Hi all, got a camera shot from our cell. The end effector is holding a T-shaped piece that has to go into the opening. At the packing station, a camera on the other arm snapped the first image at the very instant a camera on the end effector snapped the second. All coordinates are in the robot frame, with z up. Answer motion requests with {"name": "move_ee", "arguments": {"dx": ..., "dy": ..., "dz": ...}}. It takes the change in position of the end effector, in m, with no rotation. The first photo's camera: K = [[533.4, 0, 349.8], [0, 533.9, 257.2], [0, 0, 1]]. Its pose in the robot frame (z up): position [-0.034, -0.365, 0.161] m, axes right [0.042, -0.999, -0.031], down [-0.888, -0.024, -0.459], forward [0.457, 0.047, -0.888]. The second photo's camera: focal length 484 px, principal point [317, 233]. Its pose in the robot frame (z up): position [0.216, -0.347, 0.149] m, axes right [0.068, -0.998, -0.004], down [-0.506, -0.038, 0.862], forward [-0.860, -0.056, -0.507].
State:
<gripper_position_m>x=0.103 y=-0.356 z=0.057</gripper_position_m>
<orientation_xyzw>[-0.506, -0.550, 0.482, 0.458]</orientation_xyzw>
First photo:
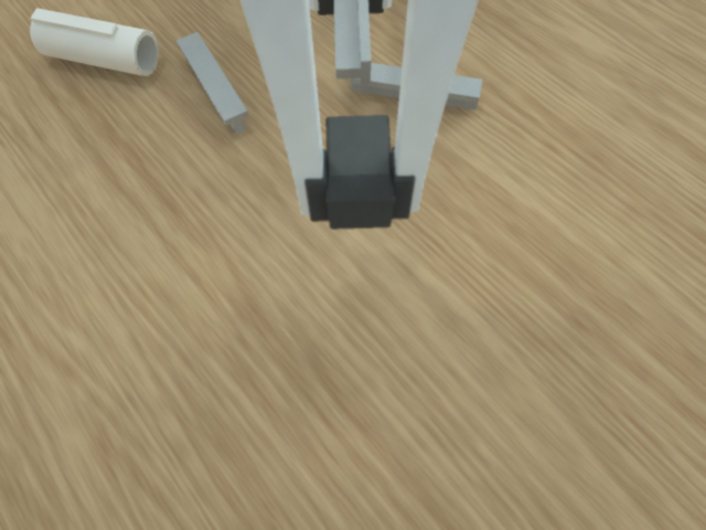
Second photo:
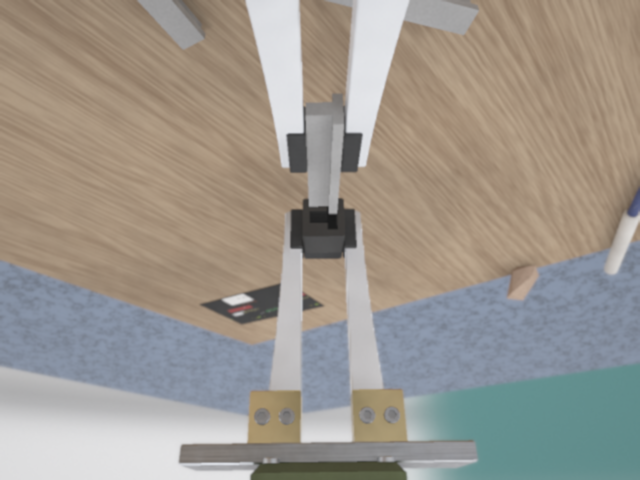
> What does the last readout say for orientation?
[-0.506, -0.550, 0.482, 0.458]

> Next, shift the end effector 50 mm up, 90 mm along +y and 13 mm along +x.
{"name": "move_ee", "arguments": {"dx": 0.013, "dy": 0.090, "dz": 0.050}}
